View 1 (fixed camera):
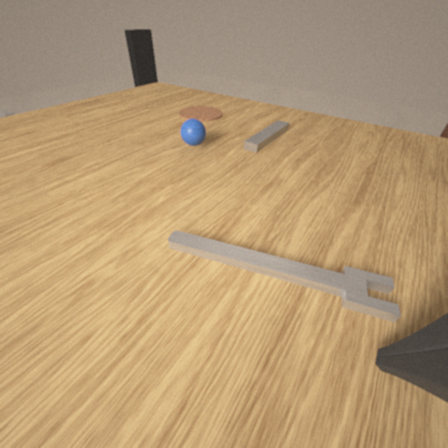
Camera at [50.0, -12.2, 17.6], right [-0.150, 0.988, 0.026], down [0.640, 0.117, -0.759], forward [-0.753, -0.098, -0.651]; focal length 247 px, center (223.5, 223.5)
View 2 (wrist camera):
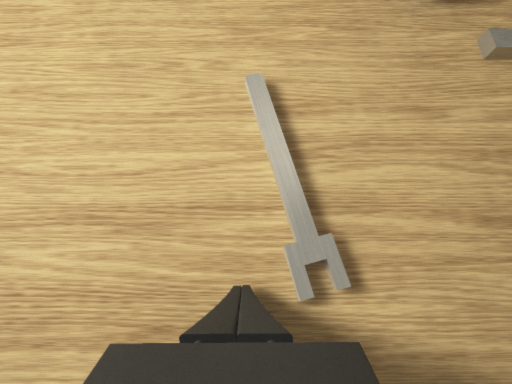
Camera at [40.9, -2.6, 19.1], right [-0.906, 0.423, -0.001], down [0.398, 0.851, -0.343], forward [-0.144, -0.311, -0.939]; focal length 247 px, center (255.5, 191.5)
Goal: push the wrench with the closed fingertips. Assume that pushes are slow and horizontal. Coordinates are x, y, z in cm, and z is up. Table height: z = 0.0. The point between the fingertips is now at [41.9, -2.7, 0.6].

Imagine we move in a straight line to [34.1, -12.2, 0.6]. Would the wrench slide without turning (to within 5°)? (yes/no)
no

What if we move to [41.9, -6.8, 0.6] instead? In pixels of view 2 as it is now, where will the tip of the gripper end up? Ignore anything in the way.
[219, 234]
